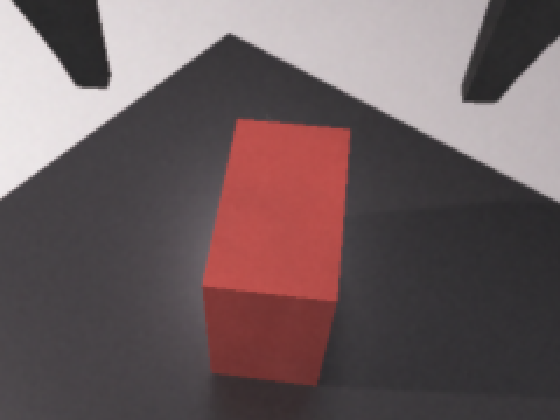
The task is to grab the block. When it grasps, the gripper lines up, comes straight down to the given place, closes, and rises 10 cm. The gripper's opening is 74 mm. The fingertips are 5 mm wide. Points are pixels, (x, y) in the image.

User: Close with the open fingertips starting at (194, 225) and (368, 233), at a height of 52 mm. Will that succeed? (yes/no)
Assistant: yes
